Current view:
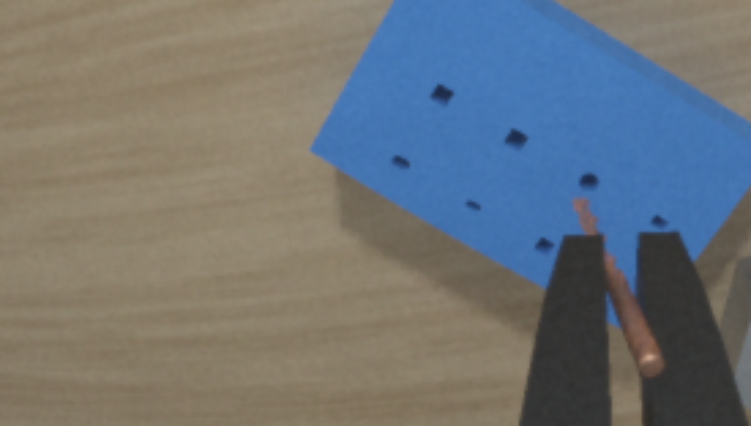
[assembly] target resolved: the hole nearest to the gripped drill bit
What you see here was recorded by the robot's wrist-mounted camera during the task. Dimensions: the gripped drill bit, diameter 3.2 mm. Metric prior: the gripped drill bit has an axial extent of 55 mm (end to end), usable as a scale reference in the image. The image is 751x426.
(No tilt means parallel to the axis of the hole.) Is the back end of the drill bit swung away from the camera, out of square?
No
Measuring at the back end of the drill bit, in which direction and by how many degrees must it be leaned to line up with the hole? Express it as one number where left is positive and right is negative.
+8°
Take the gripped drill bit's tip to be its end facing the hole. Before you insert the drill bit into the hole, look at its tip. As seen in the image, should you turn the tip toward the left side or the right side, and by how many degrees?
The right side, 8 degrees
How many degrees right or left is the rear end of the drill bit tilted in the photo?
8° right.
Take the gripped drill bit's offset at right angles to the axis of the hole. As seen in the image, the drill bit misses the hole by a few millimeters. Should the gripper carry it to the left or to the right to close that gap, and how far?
To the right, 1.6 mm
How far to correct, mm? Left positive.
-1.6 mm
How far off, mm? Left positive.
1.6 mm
